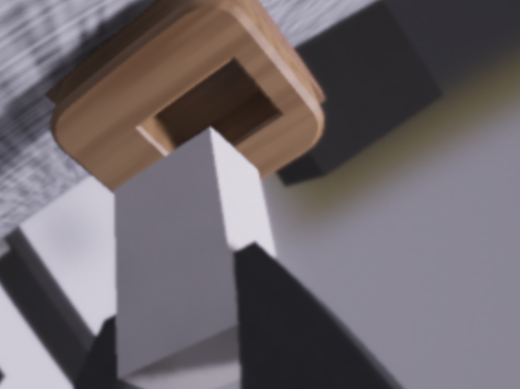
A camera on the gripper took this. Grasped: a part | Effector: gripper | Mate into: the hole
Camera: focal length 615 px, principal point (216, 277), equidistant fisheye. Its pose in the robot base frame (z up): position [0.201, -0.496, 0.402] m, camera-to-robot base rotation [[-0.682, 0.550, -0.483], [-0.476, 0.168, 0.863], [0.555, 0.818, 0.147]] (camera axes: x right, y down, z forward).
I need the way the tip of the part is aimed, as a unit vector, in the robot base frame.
[-0.65, 0.40, -0.65]
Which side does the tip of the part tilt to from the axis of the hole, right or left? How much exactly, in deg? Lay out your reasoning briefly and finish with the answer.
Tip at (185, 179)
30 mm back along its center line: (200, 320)
If it were straight, that would be at (190, 300)
The difference has a component of 8.4 px right
At about 6.59 px/mm, that's 8.4 / 6.59 = 1.3 mm
Its back end leans asin(1.3 / 30) = 2° that way, so its tip points left
=> 2° left
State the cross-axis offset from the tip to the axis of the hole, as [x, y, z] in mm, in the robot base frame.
[-4.0, -4.2, 1.2]
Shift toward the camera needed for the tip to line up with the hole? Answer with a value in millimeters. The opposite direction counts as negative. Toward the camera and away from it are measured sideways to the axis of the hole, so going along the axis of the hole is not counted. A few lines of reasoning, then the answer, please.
Tip at (185, 179), hole at (209, 120)
Gap along the axis ≈ 16.9 mm
Pushed straight in, it lands at (183, 131)
Its miss has a component of 9.2 px away from the camera
Scale that way ≈ 4.12 px/mm
Offset = 9.2 / 4.12 = 2.2 mm
=> 2.2
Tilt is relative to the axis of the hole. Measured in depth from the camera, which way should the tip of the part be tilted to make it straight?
Away from the camera
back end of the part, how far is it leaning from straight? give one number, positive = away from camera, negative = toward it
+10°
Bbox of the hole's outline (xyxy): [139, 60, 279, 174]
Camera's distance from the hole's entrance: 12.6 cm
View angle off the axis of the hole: 31°
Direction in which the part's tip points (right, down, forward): [-0.11, -0.82, 0.56]
